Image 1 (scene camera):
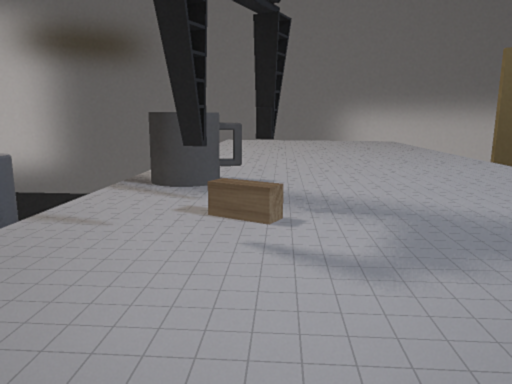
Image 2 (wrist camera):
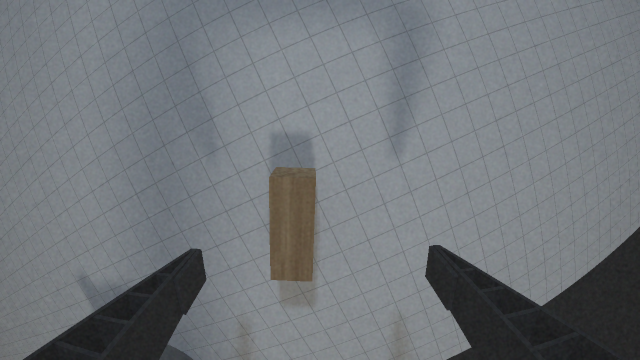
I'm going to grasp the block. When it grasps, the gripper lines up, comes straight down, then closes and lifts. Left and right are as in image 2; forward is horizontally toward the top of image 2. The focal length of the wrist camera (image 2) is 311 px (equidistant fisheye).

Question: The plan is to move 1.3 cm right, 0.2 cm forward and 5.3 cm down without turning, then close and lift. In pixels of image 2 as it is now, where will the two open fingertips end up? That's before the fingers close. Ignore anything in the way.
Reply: (254, 218) and (417, 215)

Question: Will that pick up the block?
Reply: Yes

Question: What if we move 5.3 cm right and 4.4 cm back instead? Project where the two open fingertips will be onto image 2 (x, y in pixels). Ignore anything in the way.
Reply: (327, 345) and (502, 323)

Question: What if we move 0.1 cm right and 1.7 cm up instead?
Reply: (194, 285) and (444, 281)

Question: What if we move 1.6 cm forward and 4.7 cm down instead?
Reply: (229, 199) and (401, 197)

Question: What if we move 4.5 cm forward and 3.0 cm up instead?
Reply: (156, 174) and (474, 170)
